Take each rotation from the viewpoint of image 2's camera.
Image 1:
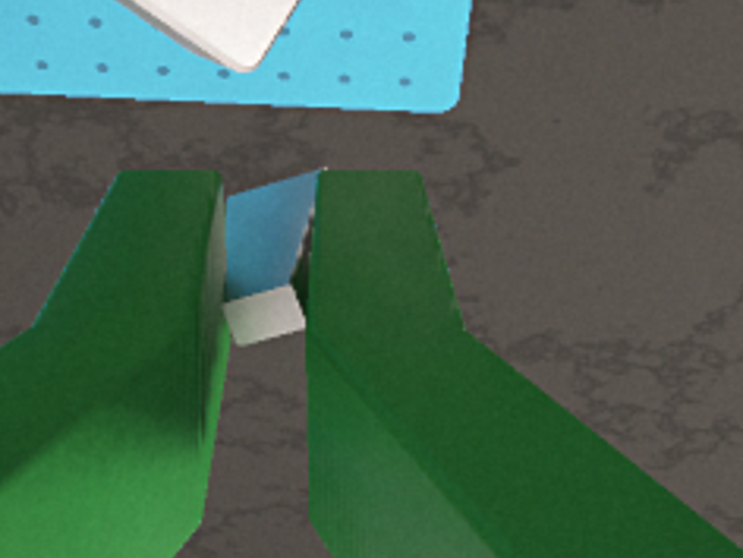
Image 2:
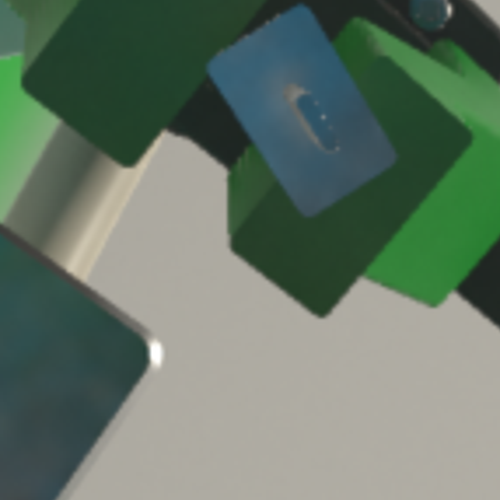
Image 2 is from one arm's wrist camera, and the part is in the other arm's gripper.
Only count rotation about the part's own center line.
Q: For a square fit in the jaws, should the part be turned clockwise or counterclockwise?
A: Counterclockwise

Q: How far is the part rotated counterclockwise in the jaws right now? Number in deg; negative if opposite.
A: -19
